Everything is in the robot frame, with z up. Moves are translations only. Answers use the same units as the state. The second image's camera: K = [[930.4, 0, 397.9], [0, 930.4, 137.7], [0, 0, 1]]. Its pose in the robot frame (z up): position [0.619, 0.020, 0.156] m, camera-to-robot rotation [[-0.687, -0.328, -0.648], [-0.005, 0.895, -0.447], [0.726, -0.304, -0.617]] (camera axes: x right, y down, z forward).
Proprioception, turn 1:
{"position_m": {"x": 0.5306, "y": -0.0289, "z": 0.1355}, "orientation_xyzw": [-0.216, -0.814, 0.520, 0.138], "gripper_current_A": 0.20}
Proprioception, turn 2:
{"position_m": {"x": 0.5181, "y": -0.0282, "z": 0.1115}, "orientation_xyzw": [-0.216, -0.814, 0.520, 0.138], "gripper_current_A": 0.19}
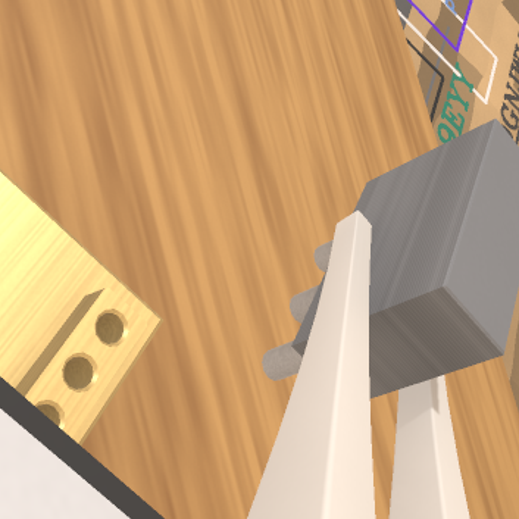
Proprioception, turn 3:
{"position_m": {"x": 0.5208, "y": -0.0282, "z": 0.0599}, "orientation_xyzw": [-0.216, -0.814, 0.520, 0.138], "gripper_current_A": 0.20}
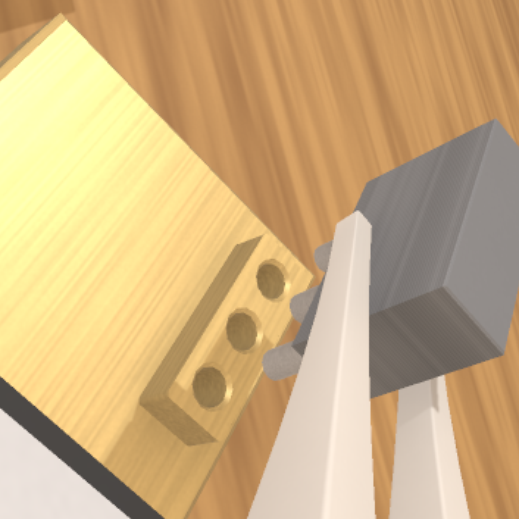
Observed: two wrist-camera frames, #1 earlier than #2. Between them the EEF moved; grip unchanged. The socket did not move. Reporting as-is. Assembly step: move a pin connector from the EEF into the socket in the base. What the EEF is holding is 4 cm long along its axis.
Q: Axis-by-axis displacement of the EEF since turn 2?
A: {"x": 0.0027, "y": 0.0000, "z": -0.0516}

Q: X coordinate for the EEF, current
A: 0.5208 m

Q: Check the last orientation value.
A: [-0.216, -0.814, 0.520, 0.138]

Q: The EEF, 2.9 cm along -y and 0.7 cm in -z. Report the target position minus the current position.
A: {"x": 0.0000, "y": -0.0290, "z": -0.0070}
